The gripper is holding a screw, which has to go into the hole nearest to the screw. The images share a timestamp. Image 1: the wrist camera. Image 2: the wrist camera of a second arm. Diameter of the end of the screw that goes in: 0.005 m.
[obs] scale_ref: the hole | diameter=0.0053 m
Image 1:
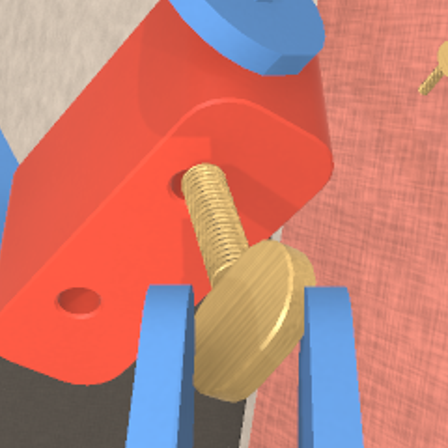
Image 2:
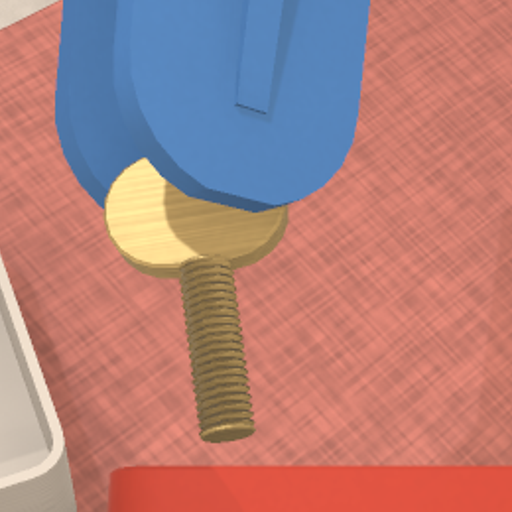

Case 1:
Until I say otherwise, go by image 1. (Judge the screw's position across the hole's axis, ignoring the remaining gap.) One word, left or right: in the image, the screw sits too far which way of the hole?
right

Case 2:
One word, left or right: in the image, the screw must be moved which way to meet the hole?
left

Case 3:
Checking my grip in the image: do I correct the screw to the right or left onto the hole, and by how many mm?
Left, 1.0 mm

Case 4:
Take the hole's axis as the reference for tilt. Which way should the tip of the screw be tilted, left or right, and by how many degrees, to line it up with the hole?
Right, 11 degrees

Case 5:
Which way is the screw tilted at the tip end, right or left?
Left

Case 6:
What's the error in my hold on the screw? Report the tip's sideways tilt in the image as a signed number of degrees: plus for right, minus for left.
-11°

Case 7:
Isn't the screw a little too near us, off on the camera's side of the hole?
Yes

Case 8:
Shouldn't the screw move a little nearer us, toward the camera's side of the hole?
No

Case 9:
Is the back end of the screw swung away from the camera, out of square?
No

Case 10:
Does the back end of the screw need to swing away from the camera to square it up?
Yes

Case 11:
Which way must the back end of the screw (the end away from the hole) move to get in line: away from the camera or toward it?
Away from the camera
